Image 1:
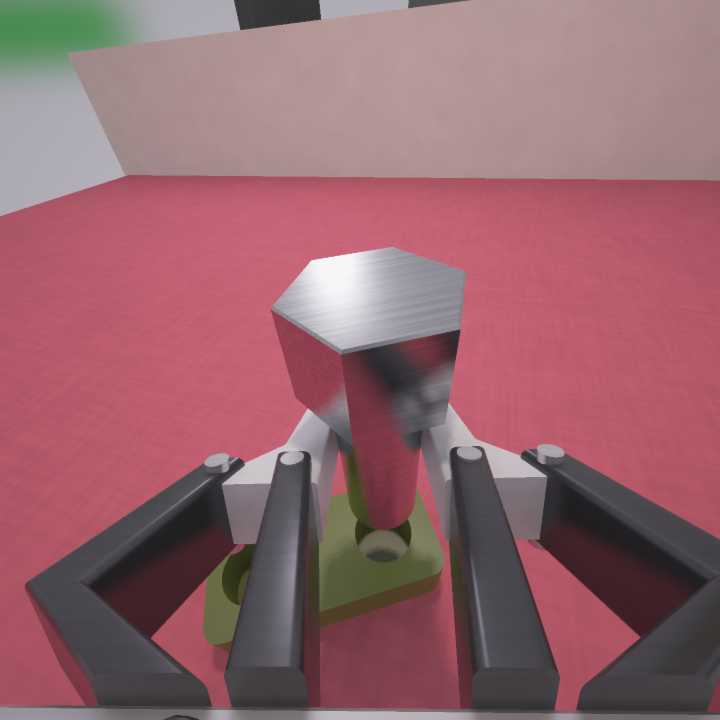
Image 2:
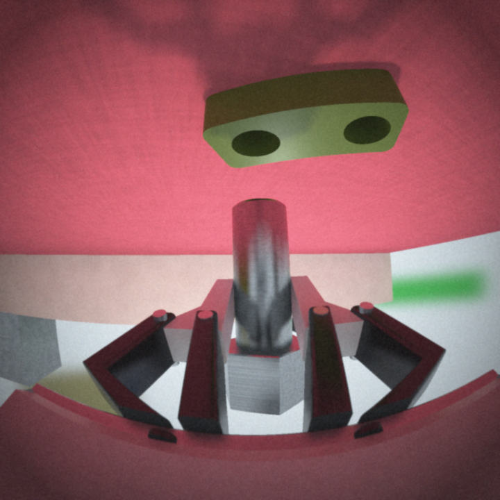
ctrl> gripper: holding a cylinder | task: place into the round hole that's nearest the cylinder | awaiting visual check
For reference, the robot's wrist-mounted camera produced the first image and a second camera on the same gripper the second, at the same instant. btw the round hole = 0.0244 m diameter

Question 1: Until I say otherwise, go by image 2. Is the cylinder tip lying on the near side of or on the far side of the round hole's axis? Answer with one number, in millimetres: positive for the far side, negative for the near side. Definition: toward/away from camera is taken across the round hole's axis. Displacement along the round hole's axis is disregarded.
-1.3
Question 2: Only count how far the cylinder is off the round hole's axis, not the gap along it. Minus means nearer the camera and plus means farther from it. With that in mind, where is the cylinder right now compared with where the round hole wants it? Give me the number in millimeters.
-1.3 mm
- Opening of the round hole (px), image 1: (382, 531)
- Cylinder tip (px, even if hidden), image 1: (381, 496)
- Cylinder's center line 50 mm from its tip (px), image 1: (377, 405)
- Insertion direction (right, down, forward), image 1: [0.06, 0.75, 0.66]
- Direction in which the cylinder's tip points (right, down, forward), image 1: [0.06, 0.75, 0.66]
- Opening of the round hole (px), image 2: (256, 144)
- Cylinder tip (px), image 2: (258, 206)
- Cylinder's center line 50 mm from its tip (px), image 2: (263, 322)
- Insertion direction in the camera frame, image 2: [-0.04, -0.99, 0.13]
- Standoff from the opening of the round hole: 33.6 mm
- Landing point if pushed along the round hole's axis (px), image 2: (255, 143)
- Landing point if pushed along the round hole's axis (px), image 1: (383, 534)
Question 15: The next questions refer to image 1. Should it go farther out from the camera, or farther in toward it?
Farther out from the camera, 1.3 mm.
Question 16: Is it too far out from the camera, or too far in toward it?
Too far in toward the camera, 1.3 mm.
